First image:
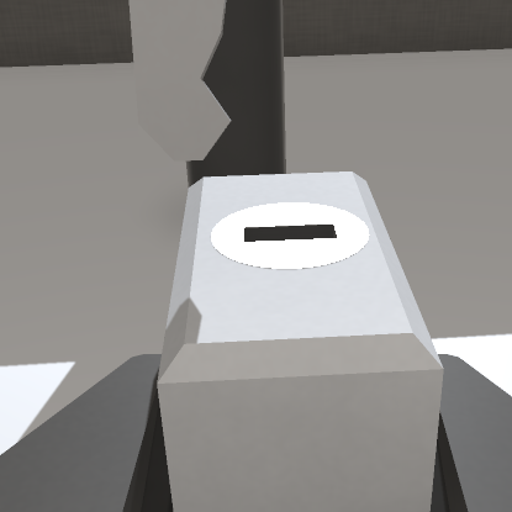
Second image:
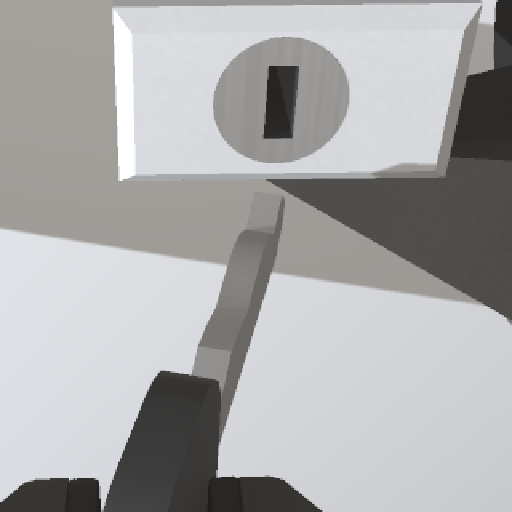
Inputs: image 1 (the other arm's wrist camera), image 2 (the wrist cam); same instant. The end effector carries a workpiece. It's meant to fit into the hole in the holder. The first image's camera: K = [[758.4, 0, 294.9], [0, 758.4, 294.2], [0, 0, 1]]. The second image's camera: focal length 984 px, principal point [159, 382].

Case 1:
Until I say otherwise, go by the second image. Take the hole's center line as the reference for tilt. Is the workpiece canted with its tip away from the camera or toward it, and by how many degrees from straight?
Tip away from the camera, 4°

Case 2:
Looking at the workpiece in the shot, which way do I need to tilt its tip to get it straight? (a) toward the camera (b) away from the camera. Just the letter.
a

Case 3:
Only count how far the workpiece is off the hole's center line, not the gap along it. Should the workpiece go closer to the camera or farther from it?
Closer

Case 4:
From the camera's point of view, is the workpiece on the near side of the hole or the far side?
The far side.

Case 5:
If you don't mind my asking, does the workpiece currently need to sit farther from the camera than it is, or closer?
closer

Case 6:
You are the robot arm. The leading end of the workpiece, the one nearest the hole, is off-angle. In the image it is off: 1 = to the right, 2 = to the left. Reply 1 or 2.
1

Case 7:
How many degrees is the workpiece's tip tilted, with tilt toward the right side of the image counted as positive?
15°

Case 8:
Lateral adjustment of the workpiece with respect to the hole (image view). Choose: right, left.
Right

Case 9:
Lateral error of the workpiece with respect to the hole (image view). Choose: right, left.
Left

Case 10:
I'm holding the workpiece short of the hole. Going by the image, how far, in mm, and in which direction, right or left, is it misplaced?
3.0 mm, left
